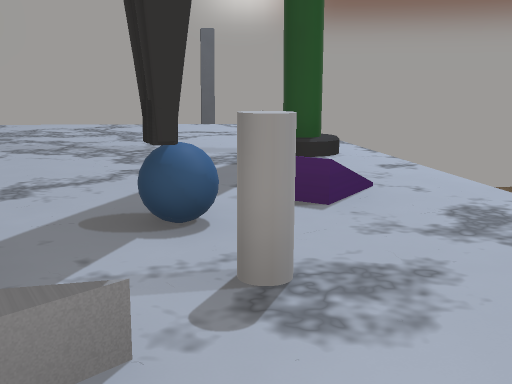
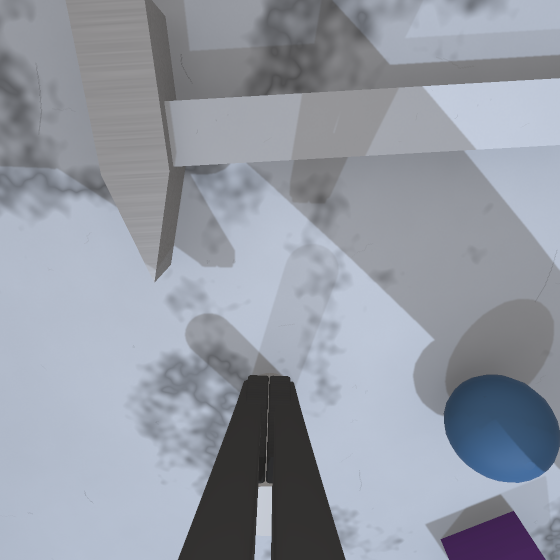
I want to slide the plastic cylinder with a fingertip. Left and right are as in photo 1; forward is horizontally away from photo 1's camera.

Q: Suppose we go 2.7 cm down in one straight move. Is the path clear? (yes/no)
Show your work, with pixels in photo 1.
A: Path of the gripper's tip: (160, 143) to (162, 214)
Height above the table: 5.8 cm to 3.1 cm
Nothing is in the way.
Answer: yes
